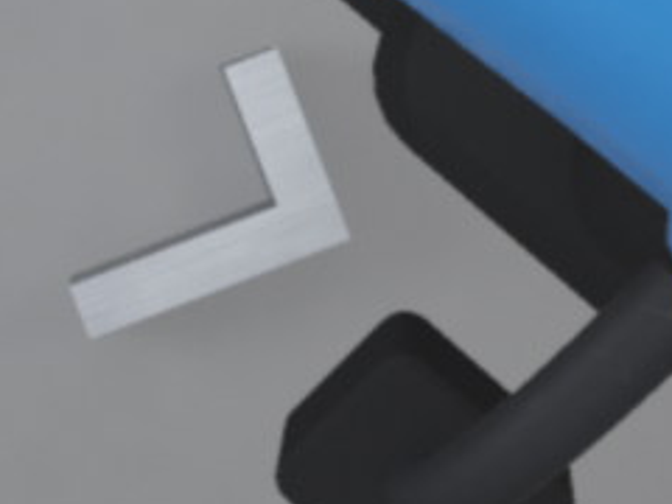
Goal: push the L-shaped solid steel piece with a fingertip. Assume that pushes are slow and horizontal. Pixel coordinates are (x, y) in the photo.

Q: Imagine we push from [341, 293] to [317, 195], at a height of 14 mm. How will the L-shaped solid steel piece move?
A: It slides, and turns counterclockwise by about 20° (seen from above).
